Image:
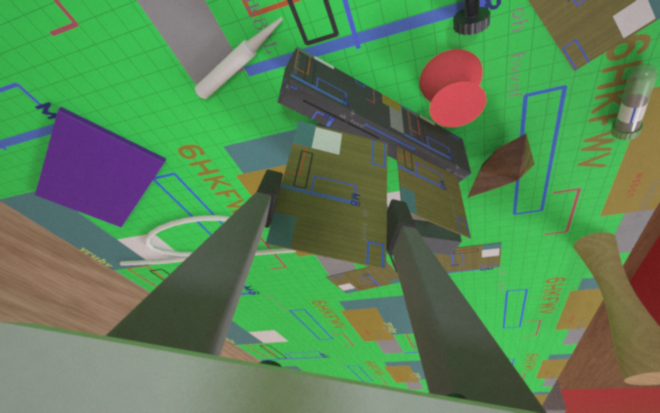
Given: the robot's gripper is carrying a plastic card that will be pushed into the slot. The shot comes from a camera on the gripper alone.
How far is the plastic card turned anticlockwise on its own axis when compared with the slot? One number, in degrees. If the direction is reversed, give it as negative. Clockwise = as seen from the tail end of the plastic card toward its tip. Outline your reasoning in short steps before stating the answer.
Across its tip, its midline runs from (300, 121) to (385, 143)
Matched to the slot, that would run from (304, 111) to (379, 151)
So it's rolled about 17° anticlockwise
=> +17
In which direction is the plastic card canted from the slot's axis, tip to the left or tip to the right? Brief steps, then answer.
Tip at (343, 132)
50 mm back along its center line: (335, 195)
If it were straight, that would be at (340, 198)
The difference has a component of 5.8 px to the left
At about 2.0 px/mm, that's 5.8 / 2.0 = 2.9 mm
Its tail end leans asin(2.9 / 50) = 3° that way, so its tip points to the right
=> Right
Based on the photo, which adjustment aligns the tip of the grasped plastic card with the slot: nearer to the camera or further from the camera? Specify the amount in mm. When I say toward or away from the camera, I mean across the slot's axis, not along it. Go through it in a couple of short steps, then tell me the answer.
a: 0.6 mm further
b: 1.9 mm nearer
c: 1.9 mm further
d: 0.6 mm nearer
Tip at (343, 132), slot at (343, 120)
Gap along the axis ≈ 13.6 mm
Pushed straight in, it lands at (344, 117)
Its miss has a component of 2.5 px nearer to the camera
Scale that way ≈ 1.32 px/mm
Offset = 2.5 / 1.32 = 1.9 mm
=> c
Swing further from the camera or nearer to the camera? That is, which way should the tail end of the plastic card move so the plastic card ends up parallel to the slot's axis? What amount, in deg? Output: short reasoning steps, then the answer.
If it were straight, the plastic card would be seen about 40° from end-on
It's seen about 38° from end-on
Its tail end leans 40 - 38 = 2° nearer to the camera, so its tip points further from the camera
=> 2° further
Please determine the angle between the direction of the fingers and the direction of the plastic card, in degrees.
24
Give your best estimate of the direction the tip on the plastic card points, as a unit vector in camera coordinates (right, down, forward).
[0.10, -0.76, 0.64]
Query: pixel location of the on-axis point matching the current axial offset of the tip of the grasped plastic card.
(342, 135)
